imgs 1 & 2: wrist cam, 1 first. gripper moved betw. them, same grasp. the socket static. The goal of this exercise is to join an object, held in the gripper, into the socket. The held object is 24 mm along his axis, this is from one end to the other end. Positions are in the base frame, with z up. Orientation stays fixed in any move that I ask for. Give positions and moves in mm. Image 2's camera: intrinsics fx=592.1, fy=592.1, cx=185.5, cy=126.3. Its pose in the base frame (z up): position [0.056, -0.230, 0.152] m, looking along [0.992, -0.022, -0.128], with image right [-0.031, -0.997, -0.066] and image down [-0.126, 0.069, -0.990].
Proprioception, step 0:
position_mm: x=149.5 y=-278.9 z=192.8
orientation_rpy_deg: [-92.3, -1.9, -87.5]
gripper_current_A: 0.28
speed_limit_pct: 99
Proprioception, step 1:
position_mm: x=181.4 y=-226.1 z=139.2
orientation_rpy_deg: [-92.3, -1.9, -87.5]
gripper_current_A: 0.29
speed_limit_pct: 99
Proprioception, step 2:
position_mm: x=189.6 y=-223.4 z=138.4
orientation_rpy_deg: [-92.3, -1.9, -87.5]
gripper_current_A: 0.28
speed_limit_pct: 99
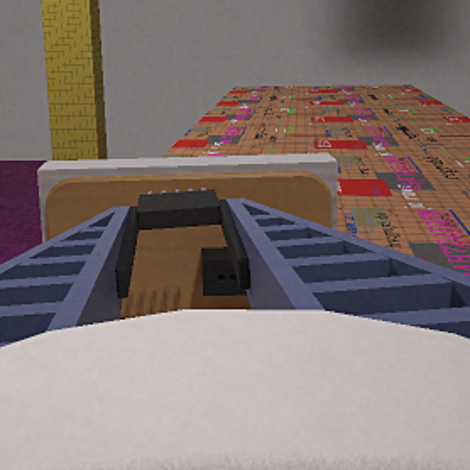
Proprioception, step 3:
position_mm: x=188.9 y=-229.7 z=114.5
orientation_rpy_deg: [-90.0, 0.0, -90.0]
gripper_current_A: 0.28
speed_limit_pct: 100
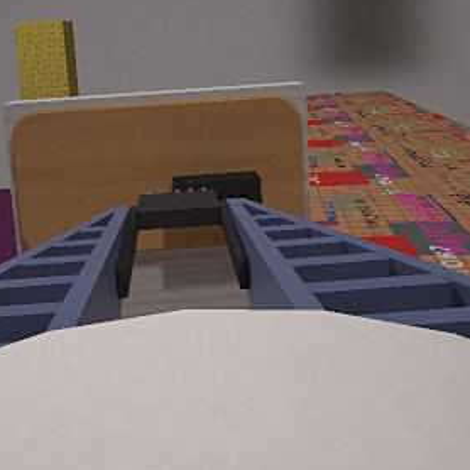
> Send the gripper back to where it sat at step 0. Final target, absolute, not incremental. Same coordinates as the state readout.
x=149.5 y=-278.9 z=192.8

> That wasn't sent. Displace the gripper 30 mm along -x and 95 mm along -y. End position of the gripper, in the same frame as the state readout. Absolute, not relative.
x=158.9 y=-324.7 z=114.5

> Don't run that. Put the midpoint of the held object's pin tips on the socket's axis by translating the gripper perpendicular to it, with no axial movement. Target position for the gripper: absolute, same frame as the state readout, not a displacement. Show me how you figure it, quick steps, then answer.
Now at x=188.9 y=-229.7 z=114.5
Move by x=0.0 y=-11.3 z=-5.9
x: 188.9 + 0.0 = 188.9
y: -229.7 - 11.3 = -241.0
z: 114.5 - 5.9 = 108.6
Answer: x=188.9 y=-241.0 z=108.6
